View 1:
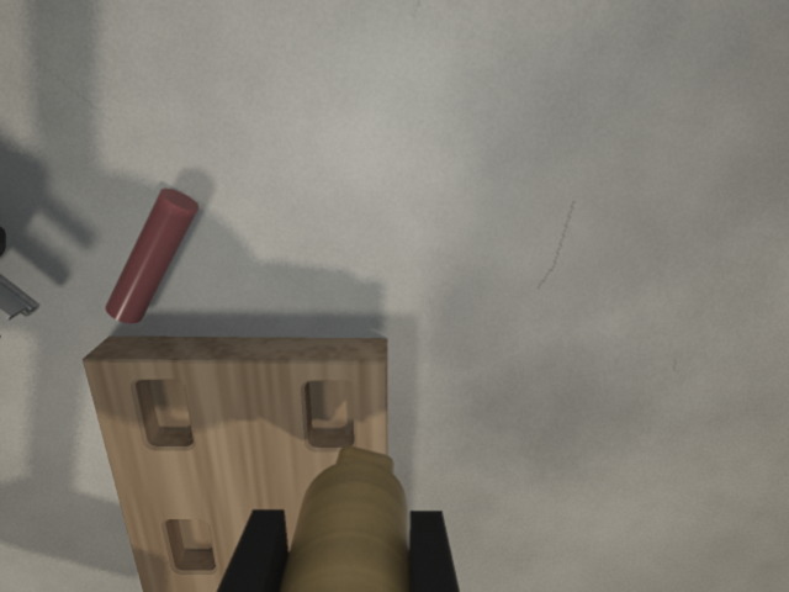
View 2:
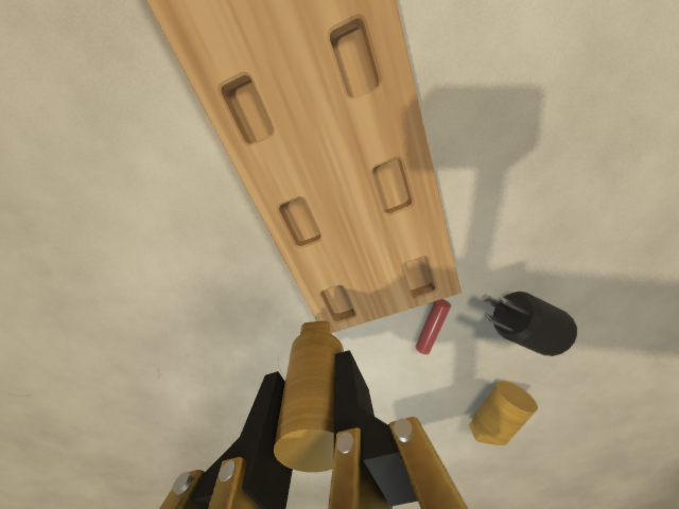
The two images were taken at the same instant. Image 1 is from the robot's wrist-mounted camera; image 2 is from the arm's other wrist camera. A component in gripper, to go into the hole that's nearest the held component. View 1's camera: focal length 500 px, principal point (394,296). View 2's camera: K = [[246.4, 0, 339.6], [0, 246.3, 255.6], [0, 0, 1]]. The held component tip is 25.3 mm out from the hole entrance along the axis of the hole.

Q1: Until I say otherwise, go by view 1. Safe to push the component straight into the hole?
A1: No. Tilt the component's back end 5° to the far side, pivoting on its tip. Roll it 16° counterclockwise, as seen from its back end. Shift the component 9.8 mm left and 0.6 mm to the near side. Then push it straight in.
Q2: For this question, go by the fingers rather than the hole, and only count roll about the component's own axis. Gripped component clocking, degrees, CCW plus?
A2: -16°
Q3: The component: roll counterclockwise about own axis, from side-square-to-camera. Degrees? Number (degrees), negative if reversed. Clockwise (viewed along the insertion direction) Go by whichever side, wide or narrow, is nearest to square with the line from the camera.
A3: -10
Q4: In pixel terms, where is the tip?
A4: (356,486)
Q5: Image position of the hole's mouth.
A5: (329,417)
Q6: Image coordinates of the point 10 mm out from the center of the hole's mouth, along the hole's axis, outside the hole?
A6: (325,439)
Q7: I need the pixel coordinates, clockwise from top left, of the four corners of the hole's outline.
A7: (303,382), (352,383), (354,449), (308,449)
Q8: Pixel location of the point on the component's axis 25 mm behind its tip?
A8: (347,569)
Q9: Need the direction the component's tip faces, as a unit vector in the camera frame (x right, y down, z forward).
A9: [0.00, -0.29, 0.96]
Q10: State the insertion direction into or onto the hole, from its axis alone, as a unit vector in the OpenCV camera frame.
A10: [0.00, -0.38, 0.92]
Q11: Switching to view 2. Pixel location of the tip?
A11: (318,338)
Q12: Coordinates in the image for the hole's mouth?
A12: (338,304)
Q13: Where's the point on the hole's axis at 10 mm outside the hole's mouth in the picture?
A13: (338,315)
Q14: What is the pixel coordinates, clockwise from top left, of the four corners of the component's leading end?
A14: (301,322), (328,320), (333,352), (308,354)
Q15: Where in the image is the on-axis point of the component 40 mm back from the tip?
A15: (313,427)
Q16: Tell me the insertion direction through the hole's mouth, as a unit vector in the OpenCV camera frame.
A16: [0.00, -0.40, 0.92]
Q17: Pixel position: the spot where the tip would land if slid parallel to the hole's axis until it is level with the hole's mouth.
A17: (321,307)
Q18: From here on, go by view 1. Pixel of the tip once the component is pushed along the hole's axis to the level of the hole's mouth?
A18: (362,423)
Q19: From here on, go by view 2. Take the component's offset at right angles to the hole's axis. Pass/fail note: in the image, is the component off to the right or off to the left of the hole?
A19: Off to the left
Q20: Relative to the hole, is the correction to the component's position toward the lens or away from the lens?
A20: Toward the lens
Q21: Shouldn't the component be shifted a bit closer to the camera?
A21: Yes
